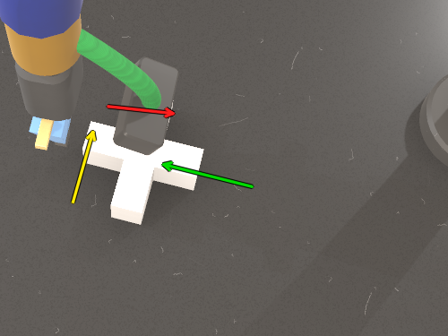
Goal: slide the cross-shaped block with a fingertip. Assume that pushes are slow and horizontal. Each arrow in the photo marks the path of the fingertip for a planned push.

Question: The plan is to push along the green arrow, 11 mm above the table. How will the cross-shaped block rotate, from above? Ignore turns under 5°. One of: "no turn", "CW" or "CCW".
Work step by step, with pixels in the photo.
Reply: The push goes from (252, 186) to (163, 164).
In the photo, it goes mostly left.
The center of mass is at (142, 156).
The push's line passes through the center of mass.
Pushing left, through the center of mass, slides it with almost no turn.
Answer: no turn
